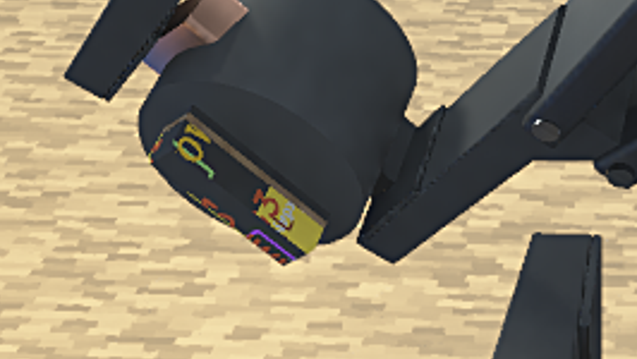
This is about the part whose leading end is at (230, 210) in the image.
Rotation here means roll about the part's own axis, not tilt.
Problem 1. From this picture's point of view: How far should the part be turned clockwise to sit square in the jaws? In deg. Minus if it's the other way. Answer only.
-11
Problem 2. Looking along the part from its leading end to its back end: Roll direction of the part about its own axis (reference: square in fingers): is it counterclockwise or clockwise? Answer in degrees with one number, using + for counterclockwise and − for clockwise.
-11
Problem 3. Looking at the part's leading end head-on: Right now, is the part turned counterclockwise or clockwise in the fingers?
Clockwise
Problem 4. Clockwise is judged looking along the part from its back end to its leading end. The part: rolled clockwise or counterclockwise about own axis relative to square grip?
Counterclockwise
